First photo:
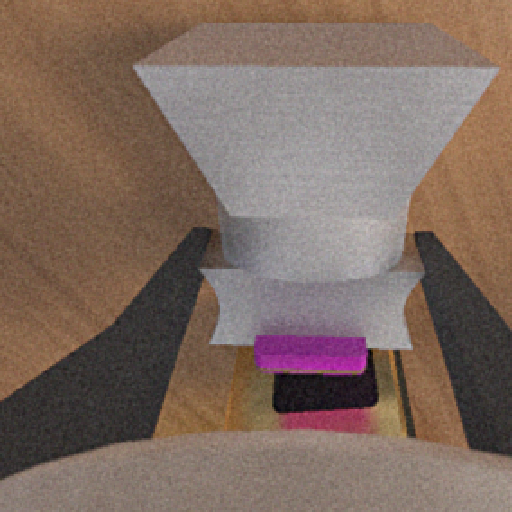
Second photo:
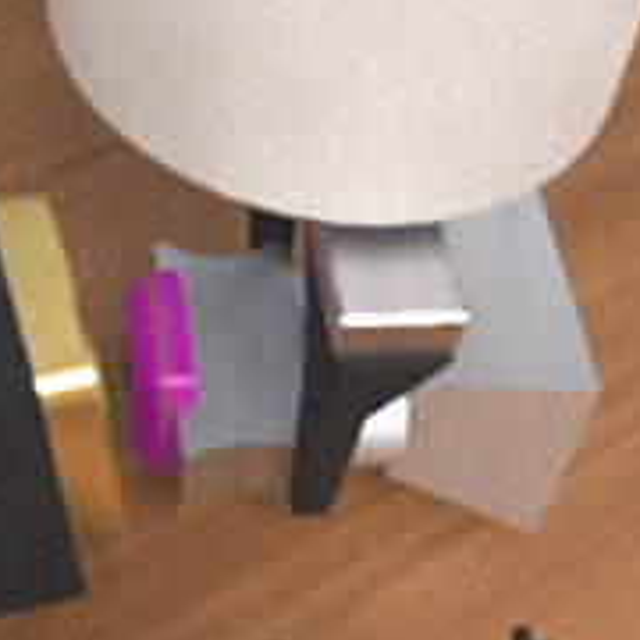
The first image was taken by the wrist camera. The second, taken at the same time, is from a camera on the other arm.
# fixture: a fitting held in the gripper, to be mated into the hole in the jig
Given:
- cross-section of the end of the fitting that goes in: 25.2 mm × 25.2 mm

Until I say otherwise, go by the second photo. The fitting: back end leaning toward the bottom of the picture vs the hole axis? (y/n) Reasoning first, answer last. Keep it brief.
Tip at (128, 376)
50 mm back along its center line: (412, 365)
If it were straight, that would be at (404, 317)
The difference has a component of 48.3 px toward the bottom of the picture
At about 5.89 px/mm, that's 48.3 / 5.89 = 8.2 mm
Its back end leans asin(8.2 / 50) = 9° that way, so its tip points toward the top of the picture
So: yes

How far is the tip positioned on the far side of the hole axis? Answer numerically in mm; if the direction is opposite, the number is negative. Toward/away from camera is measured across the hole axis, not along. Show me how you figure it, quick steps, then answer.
The second photo: tip at (128, 376), hole at (92, 389)
The first photo: tip at (310, 342), hole at (323, 363)
Let g be the gap along the axis, d the offset away from the second photo's camera, and s the offset downward in the second photo
s ≈ -0.8 mm
In the second photo it looks 6.5 mm out along the axis: 1.0 g - 0.06 d = 6.5
In the first photo it looks 5.7 mm out along the axis: 0.59 g + 0.69 d + 0.43 s = 5.7
Solving: g = 6.7 mm, d = 3.0 mm
So: 3.0

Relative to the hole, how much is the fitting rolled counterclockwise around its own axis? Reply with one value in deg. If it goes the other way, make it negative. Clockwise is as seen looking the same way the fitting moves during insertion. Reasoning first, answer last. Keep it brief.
Across its tip, its midline runs from (123, 334) to (133, 419)
Matched to the hole, that would run from (123, 334) to (133, 419)
So it's rolled about 0°
So: 0
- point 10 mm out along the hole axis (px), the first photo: (318, 338)
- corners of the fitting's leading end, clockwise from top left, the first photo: (276, 315), (344, 316), (349, 373), (270, 371)
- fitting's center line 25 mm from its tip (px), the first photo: (311, 264)
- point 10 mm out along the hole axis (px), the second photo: (150, 377)
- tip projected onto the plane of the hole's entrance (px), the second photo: (90, 384)
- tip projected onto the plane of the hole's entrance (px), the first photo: (313, 358)

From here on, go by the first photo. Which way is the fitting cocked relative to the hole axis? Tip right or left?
left

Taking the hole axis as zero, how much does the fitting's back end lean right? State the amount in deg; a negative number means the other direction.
9

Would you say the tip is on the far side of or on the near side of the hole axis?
far side

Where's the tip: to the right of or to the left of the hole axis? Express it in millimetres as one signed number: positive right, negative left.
-2.2

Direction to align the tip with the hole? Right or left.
right
